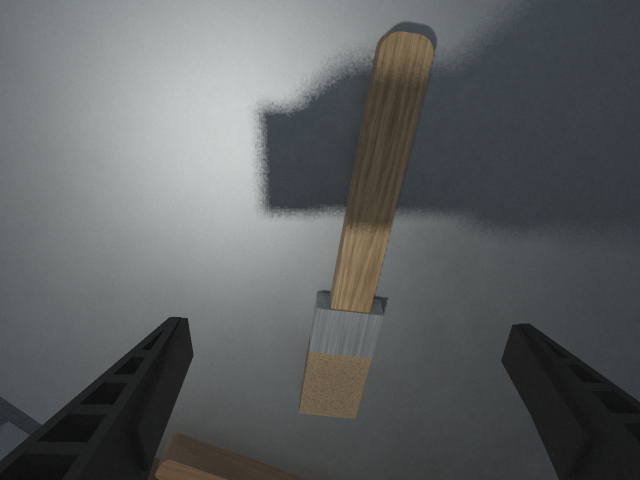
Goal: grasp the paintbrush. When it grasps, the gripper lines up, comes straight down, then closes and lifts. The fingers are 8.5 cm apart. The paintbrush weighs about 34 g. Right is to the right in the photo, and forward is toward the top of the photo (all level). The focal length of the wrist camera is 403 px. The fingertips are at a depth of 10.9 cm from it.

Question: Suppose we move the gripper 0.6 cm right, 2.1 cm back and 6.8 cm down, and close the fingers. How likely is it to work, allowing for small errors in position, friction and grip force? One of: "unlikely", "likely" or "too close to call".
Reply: likely

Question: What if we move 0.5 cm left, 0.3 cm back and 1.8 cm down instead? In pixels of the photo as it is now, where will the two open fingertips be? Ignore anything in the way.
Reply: [193, 306] and [464, 311]

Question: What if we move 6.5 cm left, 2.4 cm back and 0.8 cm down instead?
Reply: [2, 379] and [273, 383]
